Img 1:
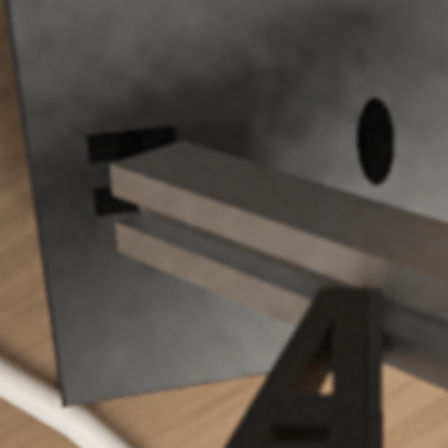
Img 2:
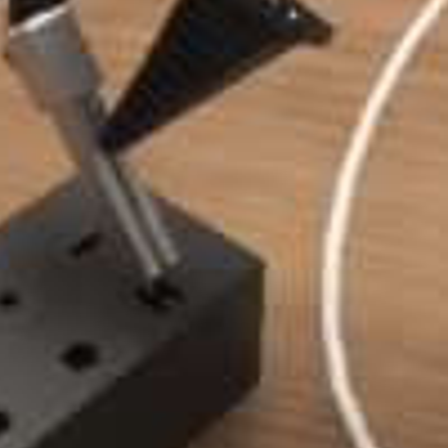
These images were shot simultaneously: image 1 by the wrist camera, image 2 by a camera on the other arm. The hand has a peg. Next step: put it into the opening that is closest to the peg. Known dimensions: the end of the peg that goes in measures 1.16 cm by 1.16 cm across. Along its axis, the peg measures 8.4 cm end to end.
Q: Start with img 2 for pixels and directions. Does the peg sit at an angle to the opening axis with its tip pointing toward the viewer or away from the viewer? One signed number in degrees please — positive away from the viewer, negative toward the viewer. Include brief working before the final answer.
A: If it were straight, the peg would be seen about 45° from end-on
It's seen about 73° from end-on
Its rear end leans 73 - 45 = 28° away from the viewer, so its tip points toward the viewer
Final answer: -28
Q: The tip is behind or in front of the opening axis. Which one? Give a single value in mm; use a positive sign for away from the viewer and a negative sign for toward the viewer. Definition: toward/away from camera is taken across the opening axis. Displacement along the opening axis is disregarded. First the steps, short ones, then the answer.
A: Img 2: tip at x=154, y=269, opening at x=159, y=295
Img 1: tip at x=151, y=195, opening at x=135, y=171
Let g be the gap along the axis, d the offset away from img 2's camera, and s the offset to the right in img 2
s ≈ -1.1 mm
In img 2 it looks 8.1 mm out along the axis: 0.69 g + 0.72 d = 8.1
In img 1 it looks 1.5 mm across the axis (right is positive): 0.7 d - 0.72 s = 1.5
Solving: g = 10.7 mm, d = 1.0 mm
Final answer: 1.0
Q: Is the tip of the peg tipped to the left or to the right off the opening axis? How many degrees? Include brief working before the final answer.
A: Tip at x=154, y=269
50 mm back along its center line: x=83, y=123
If it were straight, that would be at x=147, y=140
The difference has a component of 64.8 px to the left
At about 3.5 px/mm, that's 64.8 / 3.5 = 18.5 mm
Its rear end leans asin(18.5 / 50) = 22° that way, so its tip points to the right
Final answer: right, 22 degrees
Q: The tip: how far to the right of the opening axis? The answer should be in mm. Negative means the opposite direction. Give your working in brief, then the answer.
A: Tip at x=154, y=269, opening at x=159, y=295
Gap along the axis ≈ 10.6 mm
Pushed straight in, it lands at x=156, y=293
Its miss has a component of 3.5 px to the left
Scale that way ≈ 3.19 px/mm
Offset = 3.5 / 3.19 = 1.1 mm
Final answer: -1.1
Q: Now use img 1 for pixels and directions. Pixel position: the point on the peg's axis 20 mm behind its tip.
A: x=257, y=234
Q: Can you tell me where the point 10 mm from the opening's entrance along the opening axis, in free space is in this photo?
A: x=139, y=196
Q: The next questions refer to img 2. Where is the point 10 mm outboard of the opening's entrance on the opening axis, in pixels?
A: x=158, y=272
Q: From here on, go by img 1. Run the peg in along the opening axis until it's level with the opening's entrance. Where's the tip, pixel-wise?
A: x=146, y=168
